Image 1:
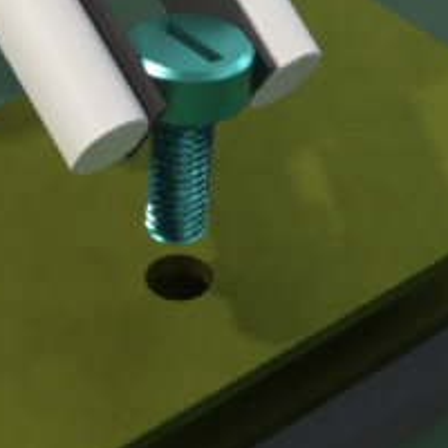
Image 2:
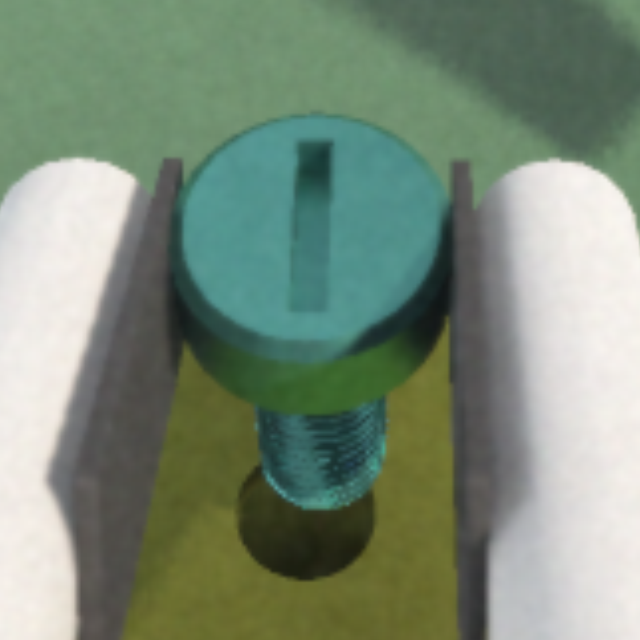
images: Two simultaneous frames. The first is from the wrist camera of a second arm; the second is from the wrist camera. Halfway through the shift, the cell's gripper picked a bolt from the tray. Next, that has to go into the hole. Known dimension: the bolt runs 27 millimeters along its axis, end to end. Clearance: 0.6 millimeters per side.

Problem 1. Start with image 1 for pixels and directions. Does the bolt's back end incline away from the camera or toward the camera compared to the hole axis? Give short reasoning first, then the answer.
Lower end at x=175, y=228
20 mm back along its center line: x=185, y=93
If it were straight, that would be at x=178, y=101
The difference has a component of 8.8 px away from the camera
At about 5.05 px/mm, that's 8.8 / 5.05 = 1.7 mm
Its back end leans asin(1.7 / 20) = 5° that way, so its lower end points toward the camera
Answer: away

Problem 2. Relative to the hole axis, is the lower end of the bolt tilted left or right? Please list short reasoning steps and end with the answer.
Lower end at x=175, y=228
20 mm back along its center line: x=185, y=93
If it were straight, that would be at x=178, y=101
The difference has a component of 6.6 px right
At about 8.37 px/mm, that's 6.6 / 8.37 = 0.8 mm
Its back end leans asin(0.8 / 20) = 2° that way, so its lower end points left
Answer: left

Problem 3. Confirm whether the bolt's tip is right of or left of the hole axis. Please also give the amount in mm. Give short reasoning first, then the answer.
Lower end at x=175, y=228, hole at x=178, y=277
Gap along the axis ≈ 8.8 mm
Pushed straight in, it lands at x=173, y=277
Its miss has a component of 5.0 px left
Scale that way ≈ 7.37 px/mm
Offset = 5.0 / 7.37 = 0.7 mm
Answer: left, 0.7 mm

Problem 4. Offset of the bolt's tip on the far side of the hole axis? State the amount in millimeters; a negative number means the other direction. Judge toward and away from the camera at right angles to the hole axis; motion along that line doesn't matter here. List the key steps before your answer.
Image 1: lower end at x=175, y=228, hole at x=178, y=277
Image 2: lower end at x=323, y=451, hole at x=306, y=511
Let g be the gap along the axis, d the offset away from image 1's camera, and s the offset to the right in image 1
s ≈ -0.7 mm
In image 1 it looks 6.3 mm out along the axis: 0.73 g + 0.69 d = 6.3
In image 2 it looks 3.6 mm out along the axis: 0.44 g - 0.73 d + 0.52 s = 3.6
Solving: g = 8.8 mm, d = -0.1 mm
Answer: -0.1
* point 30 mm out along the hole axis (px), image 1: x=184, y=92
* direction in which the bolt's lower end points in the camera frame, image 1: [-0.03, 0.71, 0.71]
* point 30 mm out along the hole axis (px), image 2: x=337, y=258
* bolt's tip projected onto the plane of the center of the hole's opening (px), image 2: x=314, y=517
